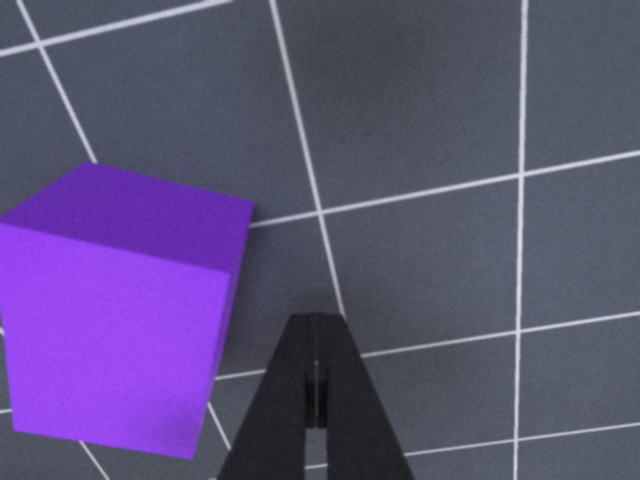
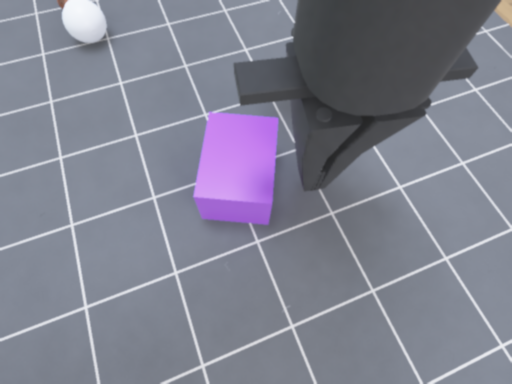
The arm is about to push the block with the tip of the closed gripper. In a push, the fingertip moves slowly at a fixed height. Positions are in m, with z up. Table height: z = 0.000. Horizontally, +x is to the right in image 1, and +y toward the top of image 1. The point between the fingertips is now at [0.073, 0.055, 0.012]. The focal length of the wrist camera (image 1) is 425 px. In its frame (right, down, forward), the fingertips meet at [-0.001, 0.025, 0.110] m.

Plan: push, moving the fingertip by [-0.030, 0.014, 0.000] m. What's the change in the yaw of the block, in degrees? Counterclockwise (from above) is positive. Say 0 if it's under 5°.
15

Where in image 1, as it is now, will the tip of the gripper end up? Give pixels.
[194, 288]

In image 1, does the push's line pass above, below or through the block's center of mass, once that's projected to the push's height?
Above it

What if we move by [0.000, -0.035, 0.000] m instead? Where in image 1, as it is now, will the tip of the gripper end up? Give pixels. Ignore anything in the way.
[318, 425]

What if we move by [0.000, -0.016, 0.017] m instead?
[316, 434]
